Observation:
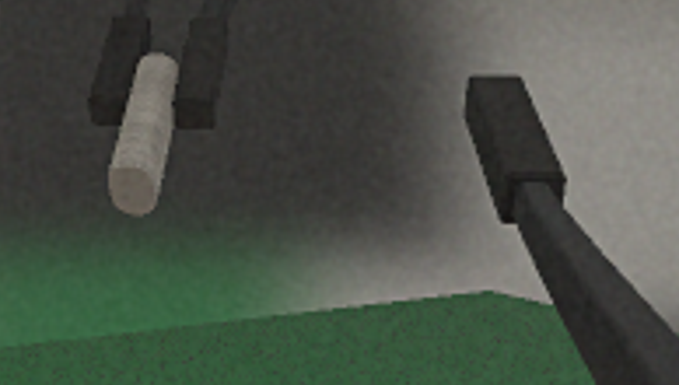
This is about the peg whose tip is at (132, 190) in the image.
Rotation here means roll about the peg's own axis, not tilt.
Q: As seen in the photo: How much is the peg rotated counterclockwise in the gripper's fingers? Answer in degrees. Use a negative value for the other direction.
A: 4
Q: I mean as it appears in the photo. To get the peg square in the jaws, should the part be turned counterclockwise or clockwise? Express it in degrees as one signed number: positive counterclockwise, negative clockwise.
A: -4
